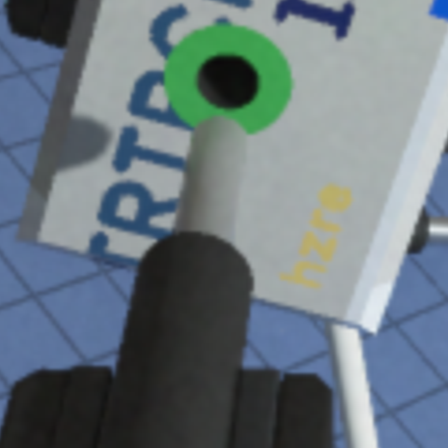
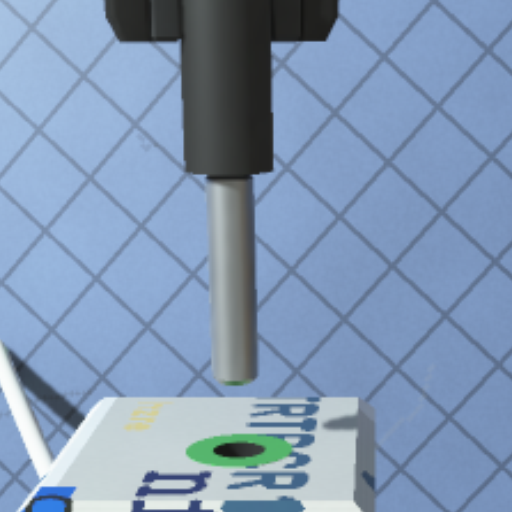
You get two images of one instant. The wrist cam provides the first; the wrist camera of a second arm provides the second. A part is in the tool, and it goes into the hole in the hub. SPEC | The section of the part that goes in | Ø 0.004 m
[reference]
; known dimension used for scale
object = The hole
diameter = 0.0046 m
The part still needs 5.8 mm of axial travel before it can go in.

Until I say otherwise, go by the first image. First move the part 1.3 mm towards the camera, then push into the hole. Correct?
Yes. It's already straight, so go ahead.
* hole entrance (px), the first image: (228, 81)
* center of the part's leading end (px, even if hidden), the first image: (220, 137)
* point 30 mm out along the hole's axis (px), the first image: (184, 321)
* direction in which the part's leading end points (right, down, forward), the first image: [0.01, -0.49, 0.87]
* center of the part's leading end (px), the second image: (235, 381)
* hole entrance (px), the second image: (239, 450)
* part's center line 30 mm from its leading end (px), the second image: (225, 19)
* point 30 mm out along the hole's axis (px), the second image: (229, 94)
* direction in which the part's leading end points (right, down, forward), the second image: [0.00, 0.96, 0.27]
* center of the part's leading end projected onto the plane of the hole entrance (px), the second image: (237, 445)
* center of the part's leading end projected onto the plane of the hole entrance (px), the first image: (227, 97)
